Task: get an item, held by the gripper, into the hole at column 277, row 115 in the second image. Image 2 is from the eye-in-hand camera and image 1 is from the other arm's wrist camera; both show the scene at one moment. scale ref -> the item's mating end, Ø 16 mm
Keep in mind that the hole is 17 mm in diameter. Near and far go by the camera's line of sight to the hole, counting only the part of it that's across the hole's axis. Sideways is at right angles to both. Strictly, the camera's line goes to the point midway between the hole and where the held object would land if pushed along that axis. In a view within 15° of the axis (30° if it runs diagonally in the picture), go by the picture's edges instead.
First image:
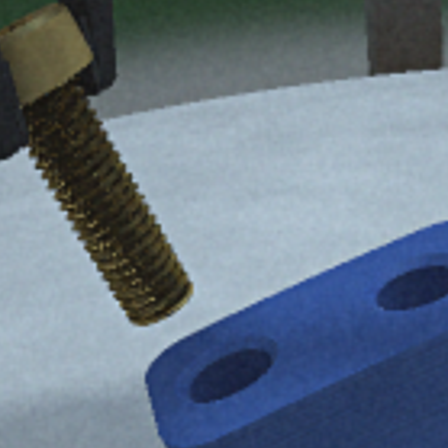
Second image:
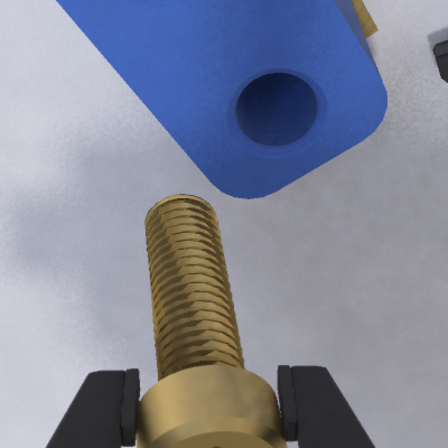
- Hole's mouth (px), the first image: (225, 367)
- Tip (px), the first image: (162, 304)
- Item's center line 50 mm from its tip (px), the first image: (45, 106)
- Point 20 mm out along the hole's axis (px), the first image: (181, 280)
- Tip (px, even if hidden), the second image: (181, 222)
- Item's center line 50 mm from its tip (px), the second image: (204, 395)
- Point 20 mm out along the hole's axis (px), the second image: (289, 170)
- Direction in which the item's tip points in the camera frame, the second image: [-0.17, -0.70, 0.69]
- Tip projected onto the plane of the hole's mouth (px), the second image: (180, 208)
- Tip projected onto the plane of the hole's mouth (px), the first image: (172, 323)

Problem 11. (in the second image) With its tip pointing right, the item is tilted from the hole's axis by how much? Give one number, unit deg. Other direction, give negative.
-2

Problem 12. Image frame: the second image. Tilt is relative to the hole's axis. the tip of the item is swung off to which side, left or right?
left

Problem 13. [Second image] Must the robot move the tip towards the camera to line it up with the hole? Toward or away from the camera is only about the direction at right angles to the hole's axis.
Yes

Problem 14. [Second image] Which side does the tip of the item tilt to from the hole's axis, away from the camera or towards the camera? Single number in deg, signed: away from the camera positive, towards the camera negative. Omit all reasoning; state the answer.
-1

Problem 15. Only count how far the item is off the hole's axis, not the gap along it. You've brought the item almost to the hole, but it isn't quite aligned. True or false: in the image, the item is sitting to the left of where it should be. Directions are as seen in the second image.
True

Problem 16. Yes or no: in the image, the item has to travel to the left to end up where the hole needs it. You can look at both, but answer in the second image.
No

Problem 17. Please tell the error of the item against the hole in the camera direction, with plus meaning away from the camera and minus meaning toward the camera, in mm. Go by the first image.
+30 mm

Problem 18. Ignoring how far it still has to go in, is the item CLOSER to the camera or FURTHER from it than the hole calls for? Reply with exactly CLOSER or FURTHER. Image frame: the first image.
FURTHER
